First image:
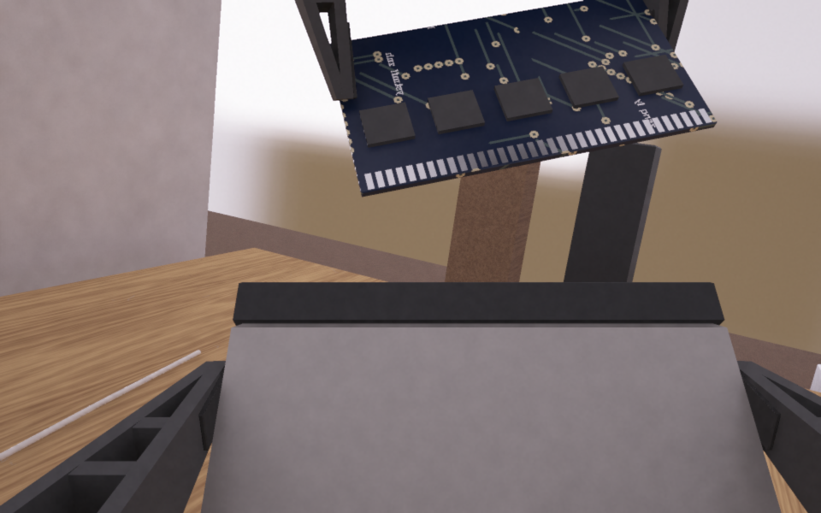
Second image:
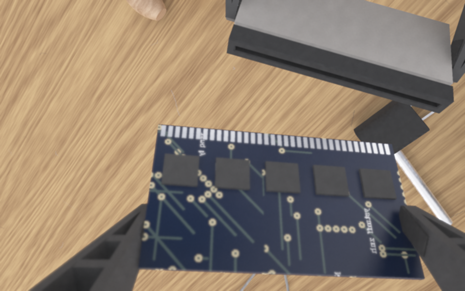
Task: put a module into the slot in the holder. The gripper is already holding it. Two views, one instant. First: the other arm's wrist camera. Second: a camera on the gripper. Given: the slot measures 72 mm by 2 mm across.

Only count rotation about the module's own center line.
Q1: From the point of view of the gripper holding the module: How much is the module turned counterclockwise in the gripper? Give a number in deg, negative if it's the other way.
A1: -9
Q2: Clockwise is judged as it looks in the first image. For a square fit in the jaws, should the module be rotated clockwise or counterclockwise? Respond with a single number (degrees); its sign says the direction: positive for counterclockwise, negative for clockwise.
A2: -9
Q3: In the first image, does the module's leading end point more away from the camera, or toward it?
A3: Toward
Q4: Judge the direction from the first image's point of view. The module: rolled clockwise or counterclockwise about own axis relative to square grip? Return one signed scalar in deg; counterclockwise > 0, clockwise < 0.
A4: +9
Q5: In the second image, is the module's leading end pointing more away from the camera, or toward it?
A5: Away
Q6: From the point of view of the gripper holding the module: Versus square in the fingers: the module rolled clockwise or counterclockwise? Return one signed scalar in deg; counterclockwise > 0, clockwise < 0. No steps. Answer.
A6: -9
